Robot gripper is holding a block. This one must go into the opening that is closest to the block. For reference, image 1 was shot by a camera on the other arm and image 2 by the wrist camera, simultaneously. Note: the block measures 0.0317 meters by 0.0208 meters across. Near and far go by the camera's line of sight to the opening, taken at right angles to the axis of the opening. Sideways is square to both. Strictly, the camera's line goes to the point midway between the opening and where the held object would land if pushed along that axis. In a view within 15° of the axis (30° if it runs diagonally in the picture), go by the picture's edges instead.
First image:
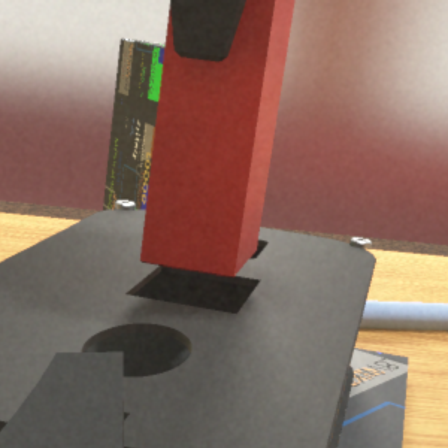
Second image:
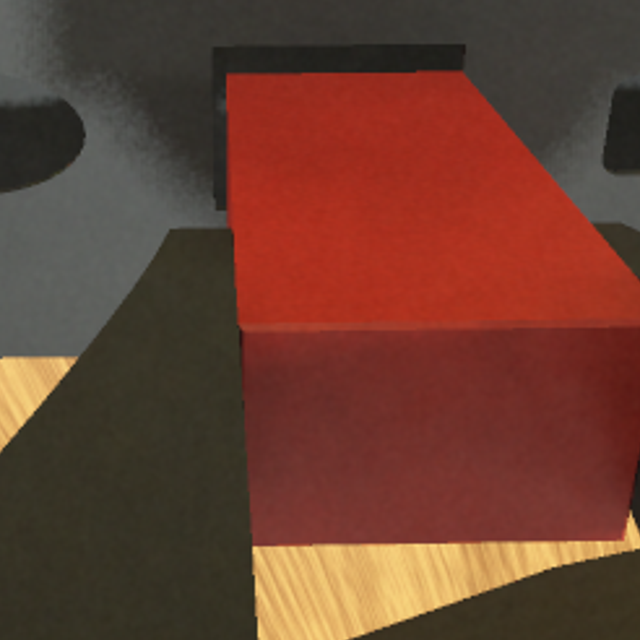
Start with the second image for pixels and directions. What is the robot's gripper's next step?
It's lined up and straight, so guide it straight in.
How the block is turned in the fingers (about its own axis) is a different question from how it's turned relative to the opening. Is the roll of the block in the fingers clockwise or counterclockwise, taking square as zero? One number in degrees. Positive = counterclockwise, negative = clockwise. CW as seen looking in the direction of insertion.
0
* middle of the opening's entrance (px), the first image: (196, 286)
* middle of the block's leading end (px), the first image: (200, 257)
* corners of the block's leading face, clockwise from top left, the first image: (142, 262), (173, 238), (254, 252), (232, 277)
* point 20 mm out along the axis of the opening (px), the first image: (208, 200)
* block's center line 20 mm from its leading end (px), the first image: (212, 168)
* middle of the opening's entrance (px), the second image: (335, 130)
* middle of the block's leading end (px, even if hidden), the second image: (341, 145)
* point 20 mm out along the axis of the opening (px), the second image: (352, 179)
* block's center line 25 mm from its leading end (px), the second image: (365, 215)
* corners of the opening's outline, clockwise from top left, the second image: (211, 46), (466, 43), (450, 207), (214, 210)
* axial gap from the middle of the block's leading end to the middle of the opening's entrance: 7.0 mm
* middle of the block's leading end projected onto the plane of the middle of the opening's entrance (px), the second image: (335, 130)
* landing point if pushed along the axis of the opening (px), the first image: (196, 286)
